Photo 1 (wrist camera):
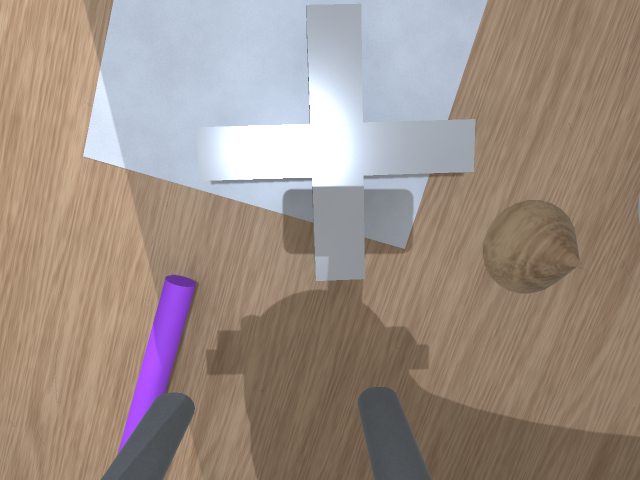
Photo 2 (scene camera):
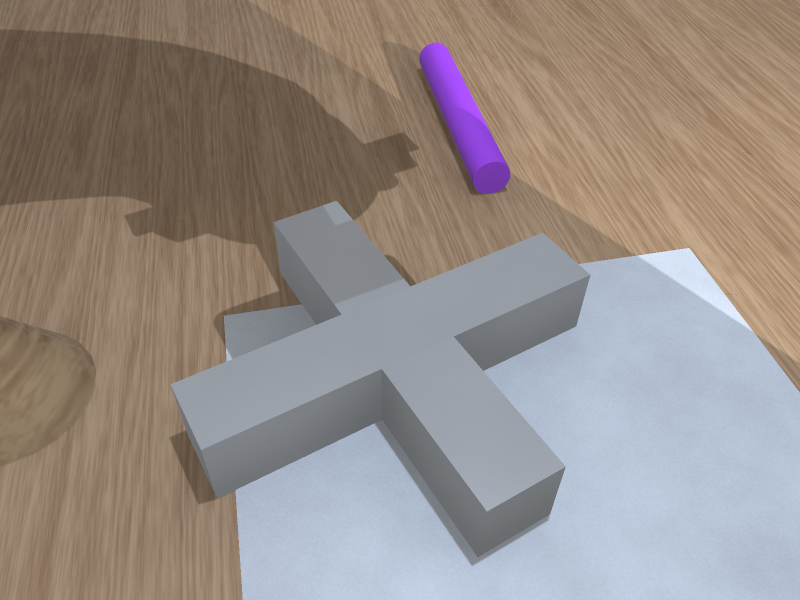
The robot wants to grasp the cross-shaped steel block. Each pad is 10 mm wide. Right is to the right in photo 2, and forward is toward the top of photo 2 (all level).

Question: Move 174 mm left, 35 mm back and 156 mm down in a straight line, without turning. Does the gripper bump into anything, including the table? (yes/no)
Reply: yes
